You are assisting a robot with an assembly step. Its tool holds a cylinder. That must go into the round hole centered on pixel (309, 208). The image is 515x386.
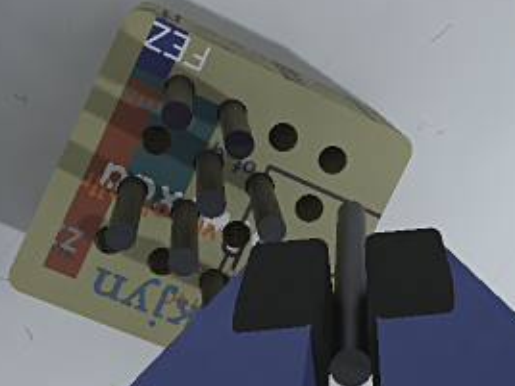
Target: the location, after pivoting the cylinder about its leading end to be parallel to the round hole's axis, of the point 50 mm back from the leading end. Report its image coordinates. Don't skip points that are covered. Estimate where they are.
[412, 316]

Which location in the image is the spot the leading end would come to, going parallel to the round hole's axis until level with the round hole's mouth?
[329, 177]

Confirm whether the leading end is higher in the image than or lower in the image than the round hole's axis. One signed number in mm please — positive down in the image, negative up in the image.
-5.4

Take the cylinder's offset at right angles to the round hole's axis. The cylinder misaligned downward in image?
No

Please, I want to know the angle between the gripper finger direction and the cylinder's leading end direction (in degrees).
0 deg

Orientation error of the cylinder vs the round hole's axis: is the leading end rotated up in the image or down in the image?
Up

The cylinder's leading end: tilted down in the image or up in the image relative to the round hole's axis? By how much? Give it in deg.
Up, 2 deg

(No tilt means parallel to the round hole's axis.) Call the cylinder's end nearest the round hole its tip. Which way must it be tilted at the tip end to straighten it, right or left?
left

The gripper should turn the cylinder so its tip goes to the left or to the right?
So the tip goes to the left.

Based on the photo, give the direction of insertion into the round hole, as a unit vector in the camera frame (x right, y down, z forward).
[-0.22, -0.23, 0.95]

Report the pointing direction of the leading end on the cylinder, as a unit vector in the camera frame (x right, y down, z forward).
[-0.08, -0.28, 0.96]

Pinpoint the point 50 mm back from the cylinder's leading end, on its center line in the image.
[351, 336]

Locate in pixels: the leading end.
[351, 214]

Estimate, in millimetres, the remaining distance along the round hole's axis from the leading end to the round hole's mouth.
Unclear when looking along the axis: roughly 23 to 44 mm. A side view would help.

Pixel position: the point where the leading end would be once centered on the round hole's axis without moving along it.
[327, 249]
